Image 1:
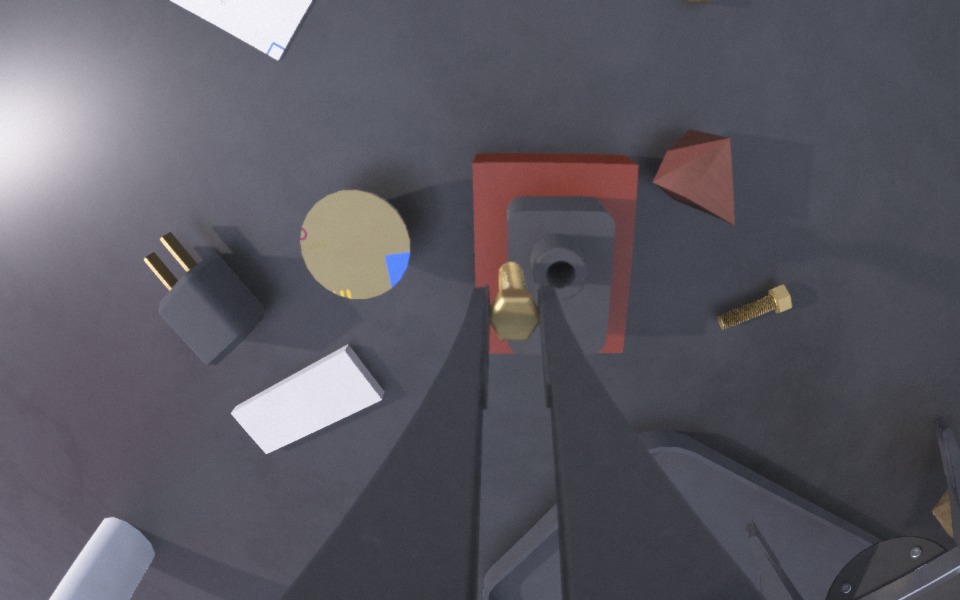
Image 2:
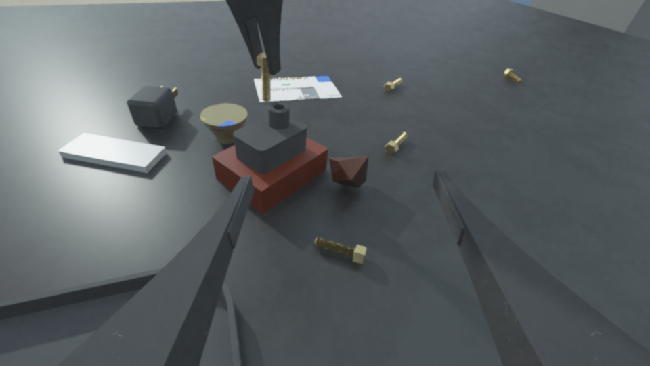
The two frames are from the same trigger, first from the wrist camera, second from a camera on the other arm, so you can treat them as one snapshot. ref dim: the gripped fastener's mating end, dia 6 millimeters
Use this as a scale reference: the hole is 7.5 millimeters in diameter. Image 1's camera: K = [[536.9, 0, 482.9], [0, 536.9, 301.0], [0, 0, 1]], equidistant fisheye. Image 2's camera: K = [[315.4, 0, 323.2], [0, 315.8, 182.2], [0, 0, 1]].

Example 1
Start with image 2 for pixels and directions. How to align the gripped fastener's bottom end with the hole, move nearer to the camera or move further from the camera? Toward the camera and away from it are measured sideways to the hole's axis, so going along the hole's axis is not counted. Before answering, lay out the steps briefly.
Image 2: tip at (266, 99), hole at (278, 107)
Image 1: tip at (510, 272), hole at (560, 274)
Let g be the gap along the axis, d the offset away from image 2's camera, and s the offset to the right in image 2
s ≈ -7.9 mm
In image 2 it looks 4.7 mm out along the axis: 0.88 g + 0.47 d + 0.01 s = 4.7
In image 1 it looks -3.7 mm out along the axis: 0.37 g - 0.79 d - 0.49 s = -3.7
Solving: g = 0.2 mm, d = 9.7 mm
Answer: nearer
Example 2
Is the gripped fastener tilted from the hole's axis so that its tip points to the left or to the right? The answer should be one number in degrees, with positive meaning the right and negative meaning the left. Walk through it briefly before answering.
Tip at (266, 99)
20 mm back along its center line: (266, 70)
If it were straight, that would be at (264, 70)
The difference has a component of 1.1 px to the right
At about 1.62 px/mm, that's 1.1 / 1.62 = 0.7 mm
Its rear end leans asin(0.7 / 20) = 2° that way, so its tip points to the left
Answer: -2
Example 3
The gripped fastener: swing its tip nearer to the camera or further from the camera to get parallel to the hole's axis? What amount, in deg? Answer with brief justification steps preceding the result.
Tip at (266, 99)
20 mm back along its center line: (266, 70)
If it were straight, that would be at (264, 70)
The difference has a component of 0.1 px further from the camera
At about 0.63 px/mm, that's 0.1 / 0.63 = 0.2 mm
Its rear end leans asin(0.2 / 20) = 1° that way, so its tip points nearer to the camera
Answer: 1° further
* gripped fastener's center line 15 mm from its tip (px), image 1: (512, 294)
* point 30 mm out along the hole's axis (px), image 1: (574, 328)
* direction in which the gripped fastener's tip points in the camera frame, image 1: [0.02, -0.38, 0.93]
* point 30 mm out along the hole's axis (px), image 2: (277, 60)
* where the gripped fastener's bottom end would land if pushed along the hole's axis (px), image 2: (266, 100)
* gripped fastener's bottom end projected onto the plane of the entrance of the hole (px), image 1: (510, 272)
